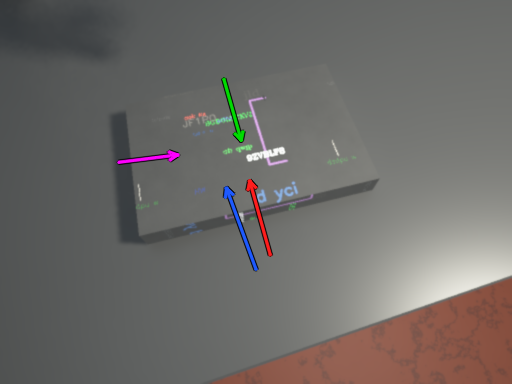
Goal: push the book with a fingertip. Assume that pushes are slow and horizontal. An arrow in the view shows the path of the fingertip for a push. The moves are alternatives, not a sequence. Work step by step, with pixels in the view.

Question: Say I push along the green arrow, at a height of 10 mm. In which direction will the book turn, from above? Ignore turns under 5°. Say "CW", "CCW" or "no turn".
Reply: Center of mass: [244, 145]
Path: [223, 79] to [241, 140]
Looking along the push, its line passes 2 mm right of the center of mass.
That leaves almost no lever to turn it.
Answer: no turn

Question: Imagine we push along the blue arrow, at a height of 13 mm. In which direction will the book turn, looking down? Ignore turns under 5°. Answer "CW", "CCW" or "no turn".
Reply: Center of mass: [244, 145]
Path: [255, 269] to [226, 188]
Looking along the push, its line passes 32 mm left of the center of mass.
Pushing on the left turns it clockwise.
Answer: CW
